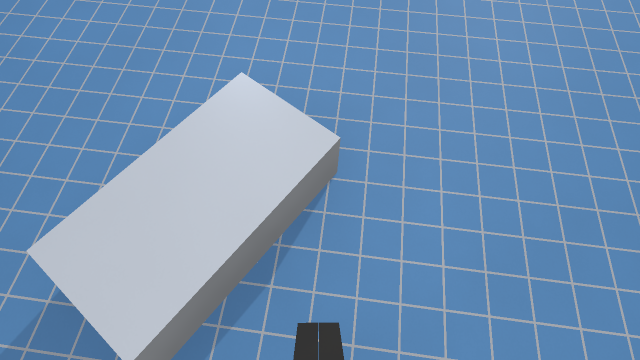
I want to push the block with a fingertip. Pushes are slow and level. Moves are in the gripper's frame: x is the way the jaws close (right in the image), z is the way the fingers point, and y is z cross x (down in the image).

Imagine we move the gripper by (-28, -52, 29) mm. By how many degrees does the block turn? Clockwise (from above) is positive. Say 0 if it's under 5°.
-29
